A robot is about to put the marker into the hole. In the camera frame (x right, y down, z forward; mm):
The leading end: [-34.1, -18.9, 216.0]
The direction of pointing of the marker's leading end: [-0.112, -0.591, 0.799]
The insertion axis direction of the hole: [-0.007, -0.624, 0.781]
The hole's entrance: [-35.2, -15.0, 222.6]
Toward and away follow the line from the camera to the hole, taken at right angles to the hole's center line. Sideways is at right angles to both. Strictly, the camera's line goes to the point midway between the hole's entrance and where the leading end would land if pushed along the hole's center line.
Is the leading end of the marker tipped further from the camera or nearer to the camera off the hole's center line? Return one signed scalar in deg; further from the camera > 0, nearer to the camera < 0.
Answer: 4
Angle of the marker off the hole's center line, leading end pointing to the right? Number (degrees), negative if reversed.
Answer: -5
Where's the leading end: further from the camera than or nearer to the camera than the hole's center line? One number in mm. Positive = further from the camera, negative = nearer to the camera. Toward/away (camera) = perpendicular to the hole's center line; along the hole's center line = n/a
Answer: -7.2
